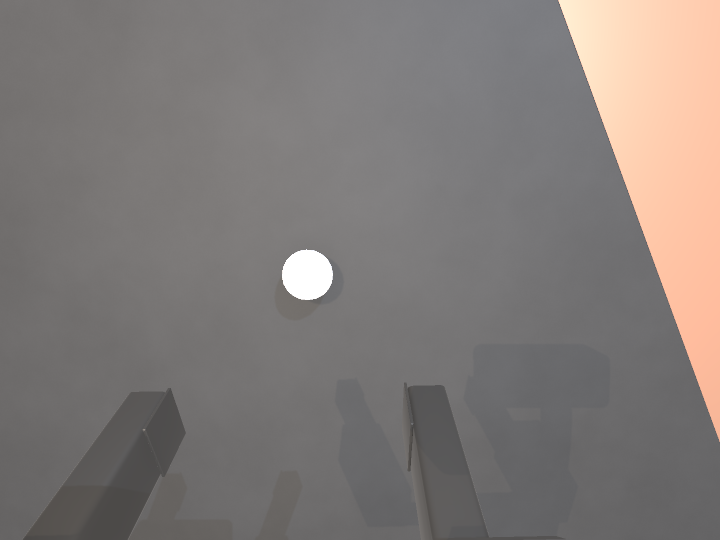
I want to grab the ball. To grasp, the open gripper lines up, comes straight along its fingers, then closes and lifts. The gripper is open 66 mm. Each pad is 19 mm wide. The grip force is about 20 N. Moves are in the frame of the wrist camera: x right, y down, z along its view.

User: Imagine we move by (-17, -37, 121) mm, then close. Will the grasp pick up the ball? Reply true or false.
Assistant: true

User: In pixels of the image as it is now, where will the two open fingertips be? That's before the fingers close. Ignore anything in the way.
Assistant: (248, 276) and (353, 274)

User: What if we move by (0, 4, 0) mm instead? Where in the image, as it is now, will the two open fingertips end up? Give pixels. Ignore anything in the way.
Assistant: (178, 425) and (402, 420)

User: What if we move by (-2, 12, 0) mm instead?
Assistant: (173, 452) and (397, 447)
